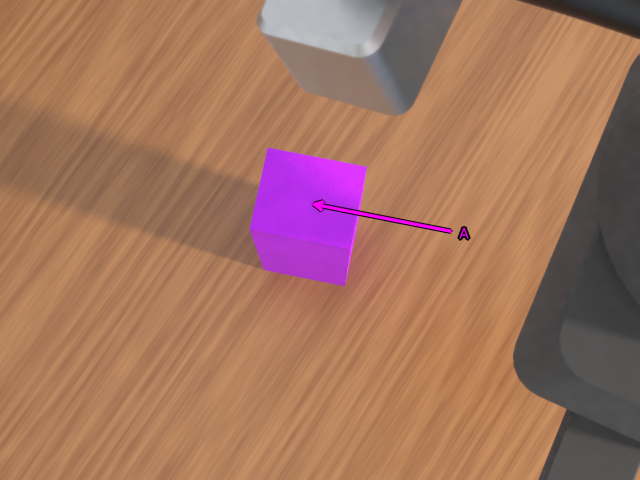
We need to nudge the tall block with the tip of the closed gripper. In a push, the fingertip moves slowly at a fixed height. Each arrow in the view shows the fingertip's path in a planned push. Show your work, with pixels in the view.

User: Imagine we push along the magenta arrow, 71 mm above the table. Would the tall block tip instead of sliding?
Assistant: Center of mass: (310, 223)
Path: (450, 231) to (314, 204)
The push is 71 mm up, and the edge of the base is 17 mm past the center of mass.
Tipping takes table friction over about 0.2, and most tables have more.
Answer: Yes
